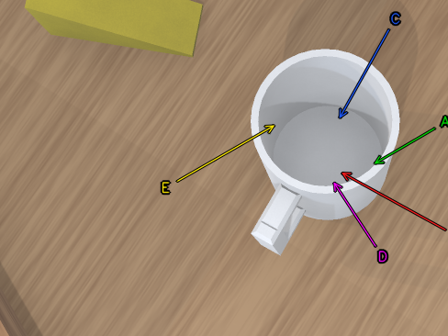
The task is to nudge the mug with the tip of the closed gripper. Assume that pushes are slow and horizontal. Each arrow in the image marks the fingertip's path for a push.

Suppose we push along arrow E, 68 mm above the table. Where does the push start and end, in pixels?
From (177, 181) to (273, 125)

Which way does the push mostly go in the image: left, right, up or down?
right

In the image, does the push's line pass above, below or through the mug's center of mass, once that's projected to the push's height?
Above it

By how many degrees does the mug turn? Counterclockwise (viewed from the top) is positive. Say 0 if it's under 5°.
-11
